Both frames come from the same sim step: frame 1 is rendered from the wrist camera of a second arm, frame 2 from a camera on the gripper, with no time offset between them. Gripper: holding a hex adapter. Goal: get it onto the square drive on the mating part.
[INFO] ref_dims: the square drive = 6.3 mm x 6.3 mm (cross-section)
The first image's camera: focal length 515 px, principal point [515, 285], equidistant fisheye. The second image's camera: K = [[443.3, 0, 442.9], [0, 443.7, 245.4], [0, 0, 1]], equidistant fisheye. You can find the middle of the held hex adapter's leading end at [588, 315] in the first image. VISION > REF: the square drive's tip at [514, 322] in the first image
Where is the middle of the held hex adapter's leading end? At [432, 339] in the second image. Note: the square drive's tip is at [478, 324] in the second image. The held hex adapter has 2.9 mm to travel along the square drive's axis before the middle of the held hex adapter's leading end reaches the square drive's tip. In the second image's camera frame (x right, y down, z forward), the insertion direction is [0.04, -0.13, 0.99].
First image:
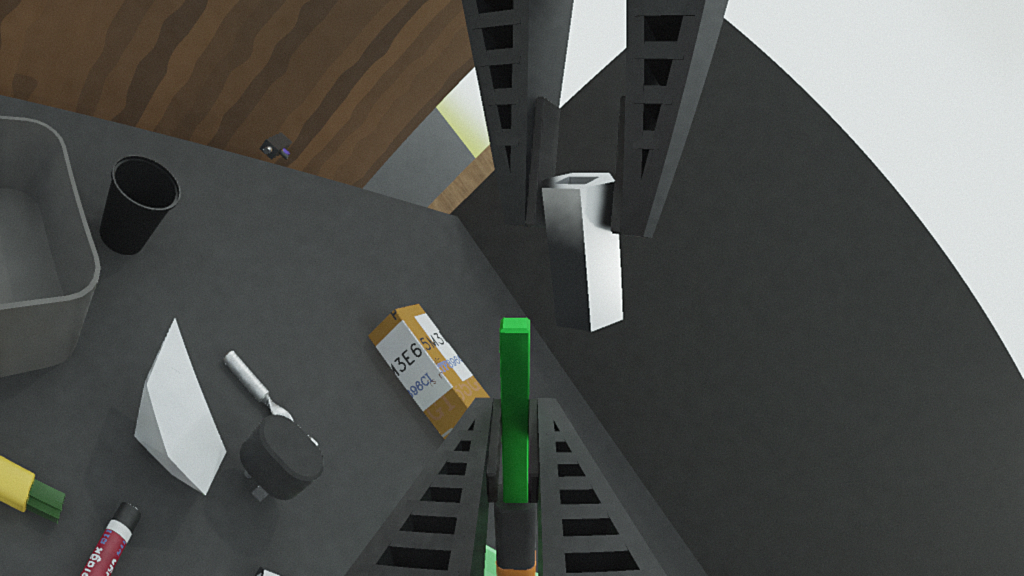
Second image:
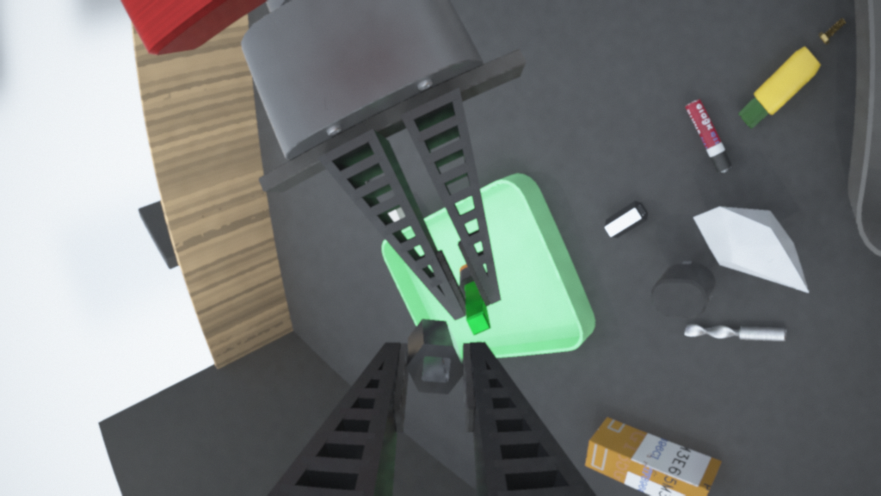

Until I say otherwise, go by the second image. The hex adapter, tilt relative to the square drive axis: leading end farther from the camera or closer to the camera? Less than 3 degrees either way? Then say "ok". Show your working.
If it were straight, the hex adapter would be seen about 20° from end-on
It's seen about 16° from end-on
Its tail end leans 20 - 16 = 4° closer to the camera, so its leading end points farther from the camera
Answer: Farther

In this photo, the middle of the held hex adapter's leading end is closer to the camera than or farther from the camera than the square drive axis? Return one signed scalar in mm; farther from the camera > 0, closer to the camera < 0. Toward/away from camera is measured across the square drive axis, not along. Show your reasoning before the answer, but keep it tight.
The second image: leading end at [432, 339], square drive at [478, 324]
The first image: leading end at [588, 315], square drive at [514, 322]
Let g be the gap along the axis, d the offset away from the second image's camera, and s the offset to the right in the second image
s ≈ -14.5 mm
In the second image it looks 3.2 mm out along the axis: 0.3 g + 0.94 d + 0.16 s = 3.2
In the first image it looks 1.4 mm out along the axis: 0.9 g + 0.39 d + 0.22 s = 1.4
Solving: g = 3.0 mm, d = 4.9 mm
Answer: 4.9

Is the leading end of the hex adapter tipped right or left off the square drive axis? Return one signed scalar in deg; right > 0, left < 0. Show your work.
Leading end at [432, 339]
20 mm back along its center line: [434, 359]
If it were straight, that would be at [427, 363]
The difference has a component of 7.4 px right
At about 3.67 px/mm, that's 7.4 / 3.67 = 2.0 mm
Its tail end leans asin(2.0 / 20) = 6° that way, so its leading end points left
Answer: -6

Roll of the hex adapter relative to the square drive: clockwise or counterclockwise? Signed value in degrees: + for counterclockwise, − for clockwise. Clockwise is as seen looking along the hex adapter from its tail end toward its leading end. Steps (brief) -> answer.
Across its leading end, its midline runs from [409, 337] to [454, 341]
Matched to the square drive, that would run from [411, 349] to [452, 330]
So it's rolled about 31° clockwise
Answer: -31
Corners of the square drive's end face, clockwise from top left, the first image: [502, 317], [527, 317], [527, 328], [501, 328]
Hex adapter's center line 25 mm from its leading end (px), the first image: [578, 196]
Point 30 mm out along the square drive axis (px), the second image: [482, 359]
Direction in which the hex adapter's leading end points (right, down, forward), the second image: [-0.06, -0.07, 1.00]
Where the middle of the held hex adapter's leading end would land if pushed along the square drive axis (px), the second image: [432, 336]
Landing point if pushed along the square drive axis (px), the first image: [587, 328]
